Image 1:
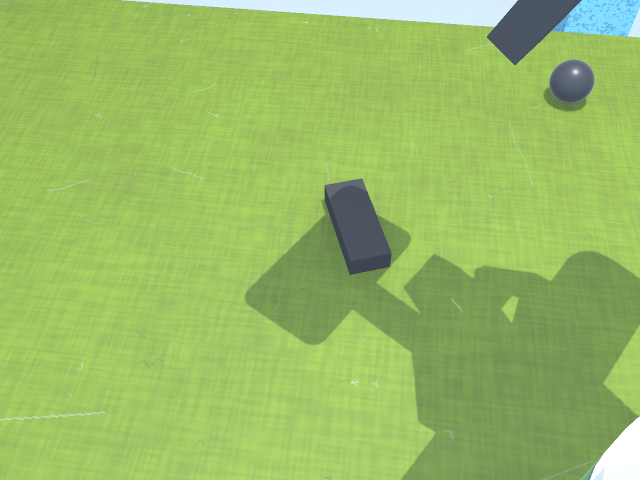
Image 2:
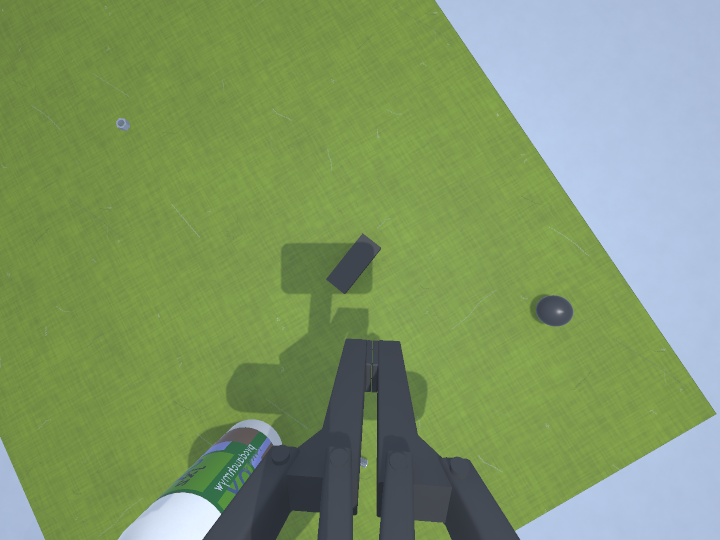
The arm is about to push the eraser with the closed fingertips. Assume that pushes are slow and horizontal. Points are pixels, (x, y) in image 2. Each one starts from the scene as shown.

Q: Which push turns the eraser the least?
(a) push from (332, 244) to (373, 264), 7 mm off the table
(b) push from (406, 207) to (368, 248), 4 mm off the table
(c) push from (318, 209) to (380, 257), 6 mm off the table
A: (b)
